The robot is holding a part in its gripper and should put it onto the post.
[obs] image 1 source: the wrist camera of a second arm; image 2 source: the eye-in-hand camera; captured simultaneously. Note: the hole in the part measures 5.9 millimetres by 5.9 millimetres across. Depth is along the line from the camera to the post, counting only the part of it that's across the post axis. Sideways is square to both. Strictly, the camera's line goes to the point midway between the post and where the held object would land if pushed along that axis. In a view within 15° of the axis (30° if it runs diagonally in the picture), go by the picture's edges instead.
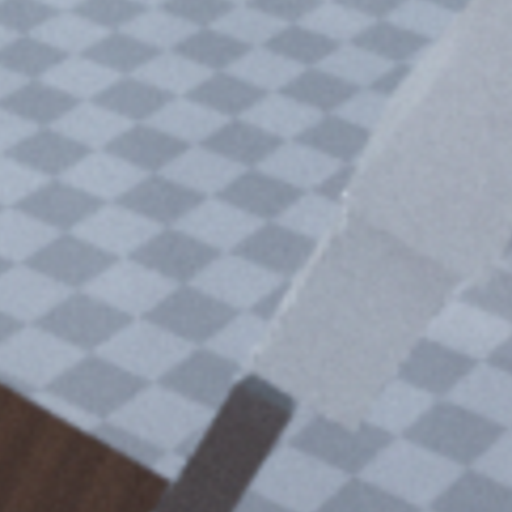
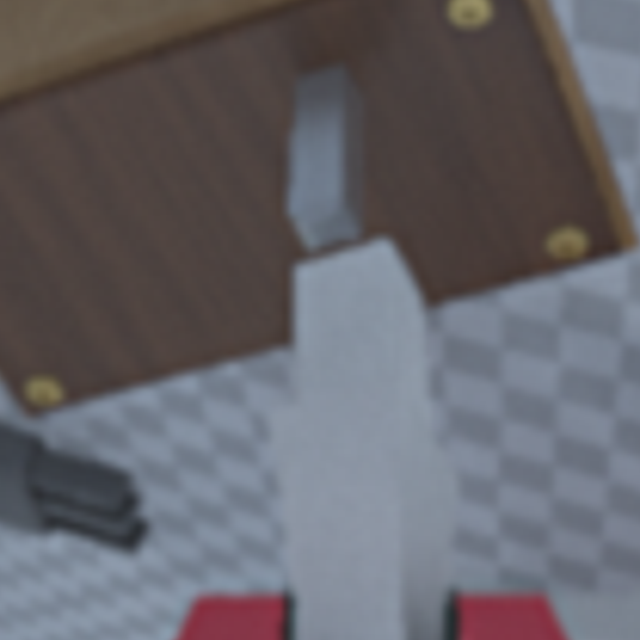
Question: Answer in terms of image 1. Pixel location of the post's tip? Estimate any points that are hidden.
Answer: (279,369)
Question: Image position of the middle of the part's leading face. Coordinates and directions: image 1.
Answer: (316,367)
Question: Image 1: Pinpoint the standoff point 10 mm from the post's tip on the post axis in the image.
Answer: (332,284)
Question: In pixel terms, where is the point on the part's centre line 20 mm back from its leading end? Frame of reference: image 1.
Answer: (433,193)
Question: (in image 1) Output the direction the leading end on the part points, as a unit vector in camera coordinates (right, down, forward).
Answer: [-0.41, 0.69, 0.60]
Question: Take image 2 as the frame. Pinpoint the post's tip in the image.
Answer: (325,232)
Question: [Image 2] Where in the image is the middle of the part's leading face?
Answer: (359,284)
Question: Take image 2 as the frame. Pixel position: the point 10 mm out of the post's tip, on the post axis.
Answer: (323,303)
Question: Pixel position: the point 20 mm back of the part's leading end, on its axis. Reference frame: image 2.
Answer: (365,443)
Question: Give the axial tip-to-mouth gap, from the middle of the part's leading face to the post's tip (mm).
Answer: 5
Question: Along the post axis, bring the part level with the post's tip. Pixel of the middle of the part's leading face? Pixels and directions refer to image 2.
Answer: (359,251)
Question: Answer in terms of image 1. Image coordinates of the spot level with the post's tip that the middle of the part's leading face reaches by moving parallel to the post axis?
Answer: (290,408)
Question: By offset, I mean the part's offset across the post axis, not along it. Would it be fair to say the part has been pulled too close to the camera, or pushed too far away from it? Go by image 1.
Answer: pulled
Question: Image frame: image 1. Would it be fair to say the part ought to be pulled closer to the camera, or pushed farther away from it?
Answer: pushed
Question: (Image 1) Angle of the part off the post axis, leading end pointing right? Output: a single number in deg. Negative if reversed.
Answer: -1
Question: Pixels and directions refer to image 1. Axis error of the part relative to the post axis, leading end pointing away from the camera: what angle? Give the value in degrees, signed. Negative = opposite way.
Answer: 2
